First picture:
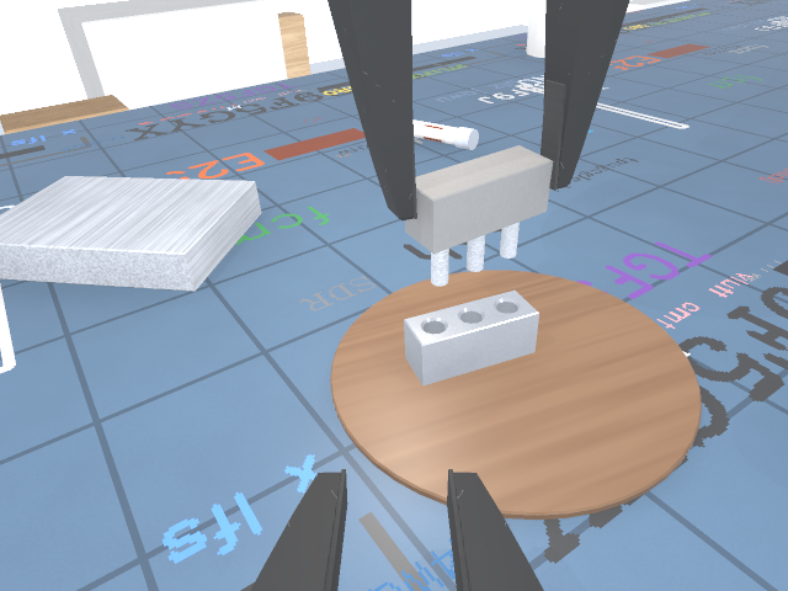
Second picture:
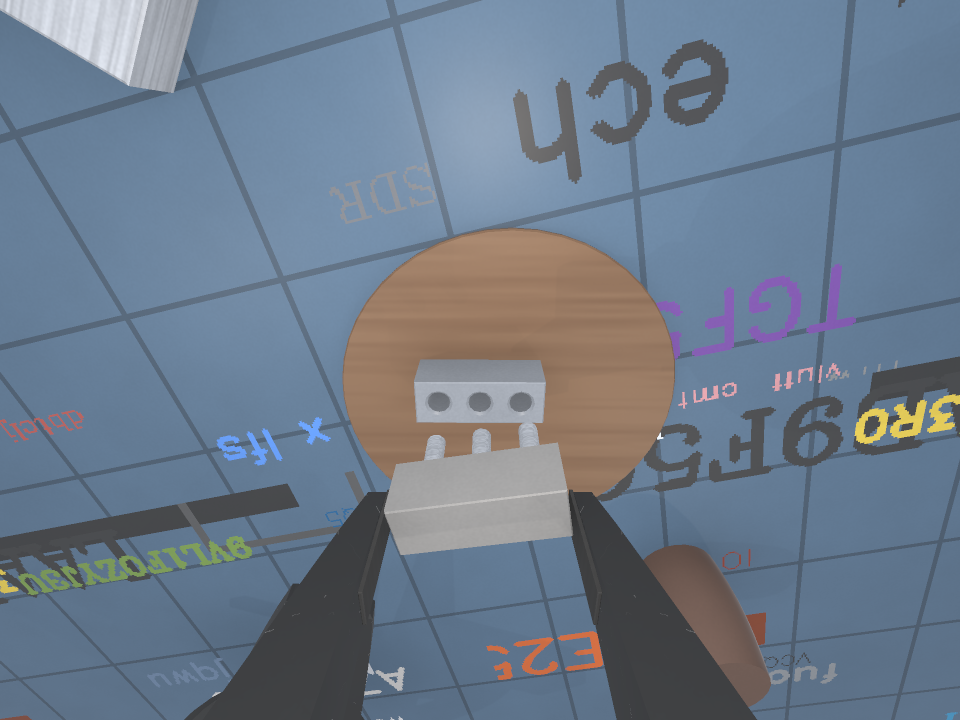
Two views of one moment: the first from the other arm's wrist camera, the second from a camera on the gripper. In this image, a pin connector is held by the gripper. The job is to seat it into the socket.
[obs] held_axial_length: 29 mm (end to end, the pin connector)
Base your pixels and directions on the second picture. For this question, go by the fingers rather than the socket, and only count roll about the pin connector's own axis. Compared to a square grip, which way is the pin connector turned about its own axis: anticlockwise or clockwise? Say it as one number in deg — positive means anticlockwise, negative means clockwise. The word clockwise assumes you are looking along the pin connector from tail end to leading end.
10.6
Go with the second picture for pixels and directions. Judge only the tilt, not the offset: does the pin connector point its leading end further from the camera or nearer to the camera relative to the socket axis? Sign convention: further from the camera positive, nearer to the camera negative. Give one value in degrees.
-3.0
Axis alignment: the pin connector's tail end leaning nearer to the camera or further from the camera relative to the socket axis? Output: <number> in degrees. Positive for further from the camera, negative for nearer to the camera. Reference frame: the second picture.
3.0
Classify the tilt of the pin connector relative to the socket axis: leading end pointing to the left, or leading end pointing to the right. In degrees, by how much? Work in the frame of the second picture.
0.5 deg right
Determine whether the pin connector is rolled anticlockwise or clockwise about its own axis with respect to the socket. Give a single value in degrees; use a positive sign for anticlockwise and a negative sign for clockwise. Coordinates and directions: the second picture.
10.6
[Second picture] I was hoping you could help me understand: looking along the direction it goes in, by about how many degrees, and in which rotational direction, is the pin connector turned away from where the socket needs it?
10.6° counterclockwise
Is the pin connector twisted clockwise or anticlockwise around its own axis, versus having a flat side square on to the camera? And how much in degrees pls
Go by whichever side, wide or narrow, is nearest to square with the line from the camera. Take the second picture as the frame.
11.7 deg anticlockwise
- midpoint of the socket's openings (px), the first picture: [471, 315]
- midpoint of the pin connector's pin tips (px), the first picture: [474, 267]
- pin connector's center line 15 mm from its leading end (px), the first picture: [477, 220]
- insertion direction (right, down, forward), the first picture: [0.05, 0.82, 0.57]
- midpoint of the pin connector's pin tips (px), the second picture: [481, 435]
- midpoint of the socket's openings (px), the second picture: [479, 403]
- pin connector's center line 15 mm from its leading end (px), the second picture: [480, 476]
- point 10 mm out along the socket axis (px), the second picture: [479, 422]
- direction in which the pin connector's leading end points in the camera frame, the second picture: [0.02, -0.48, 0.88]
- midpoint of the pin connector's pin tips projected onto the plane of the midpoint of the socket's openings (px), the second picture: [482, 403]
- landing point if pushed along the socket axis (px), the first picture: [473, 314]
